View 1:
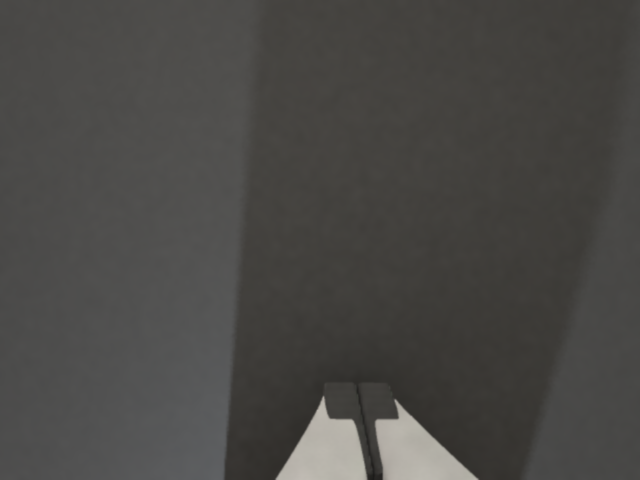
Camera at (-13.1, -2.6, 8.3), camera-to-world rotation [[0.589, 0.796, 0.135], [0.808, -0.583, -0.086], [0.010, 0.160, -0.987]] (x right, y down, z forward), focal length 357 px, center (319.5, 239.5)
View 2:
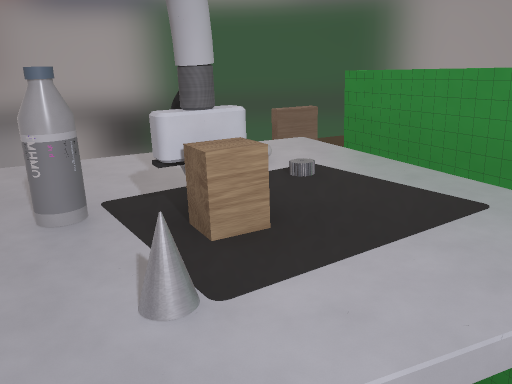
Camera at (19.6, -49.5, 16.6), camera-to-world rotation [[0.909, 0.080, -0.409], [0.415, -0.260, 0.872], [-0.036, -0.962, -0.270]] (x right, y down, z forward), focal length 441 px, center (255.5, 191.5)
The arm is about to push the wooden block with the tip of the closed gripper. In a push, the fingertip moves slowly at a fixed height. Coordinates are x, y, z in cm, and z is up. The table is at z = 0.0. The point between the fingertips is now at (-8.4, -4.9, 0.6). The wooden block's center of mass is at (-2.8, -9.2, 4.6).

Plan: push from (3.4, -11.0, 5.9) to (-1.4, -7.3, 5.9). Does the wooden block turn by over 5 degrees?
Yes.

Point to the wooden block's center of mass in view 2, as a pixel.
(226, 185)
